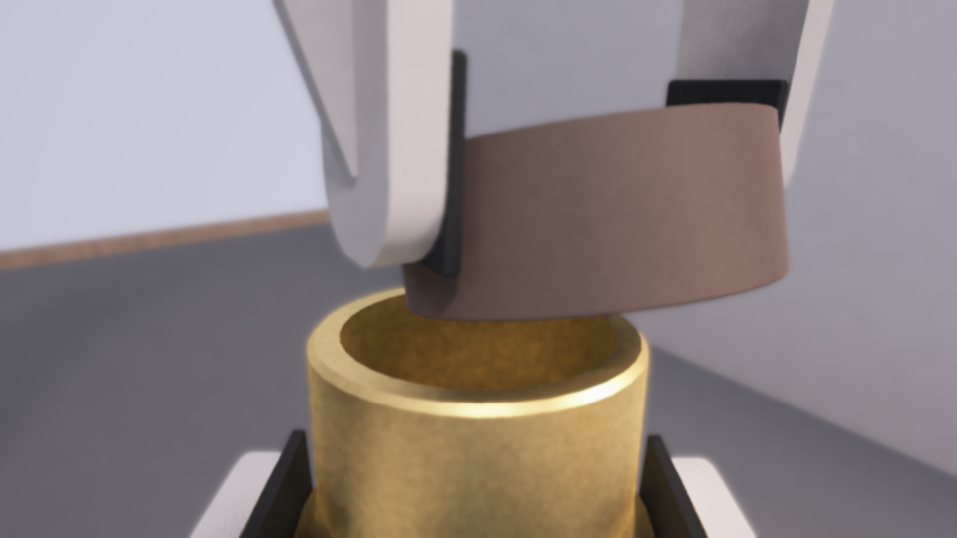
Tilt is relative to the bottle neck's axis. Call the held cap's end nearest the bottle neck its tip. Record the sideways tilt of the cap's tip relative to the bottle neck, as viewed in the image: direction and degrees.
Right, 9.0°
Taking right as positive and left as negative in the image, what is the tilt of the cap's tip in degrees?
9.0°
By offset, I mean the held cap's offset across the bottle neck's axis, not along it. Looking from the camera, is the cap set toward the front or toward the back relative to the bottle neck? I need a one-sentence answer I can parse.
It is set toward the back.
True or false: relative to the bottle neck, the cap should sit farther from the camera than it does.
False
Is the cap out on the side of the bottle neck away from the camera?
Yes
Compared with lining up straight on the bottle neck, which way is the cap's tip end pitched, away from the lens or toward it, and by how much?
Toward the lens, 9.6°
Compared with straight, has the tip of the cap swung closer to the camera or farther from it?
closer
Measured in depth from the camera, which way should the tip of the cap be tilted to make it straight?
Away from the camera
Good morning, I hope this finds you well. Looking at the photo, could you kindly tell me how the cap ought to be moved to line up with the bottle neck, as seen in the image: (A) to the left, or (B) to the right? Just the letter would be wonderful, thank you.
A
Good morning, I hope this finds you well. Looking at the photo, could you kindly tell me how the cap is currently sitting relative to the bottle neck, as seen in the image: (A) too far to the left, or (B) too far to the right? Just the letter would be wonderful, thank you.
B
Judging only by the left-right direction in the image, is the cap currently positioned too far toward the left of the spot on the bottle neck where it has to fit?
No
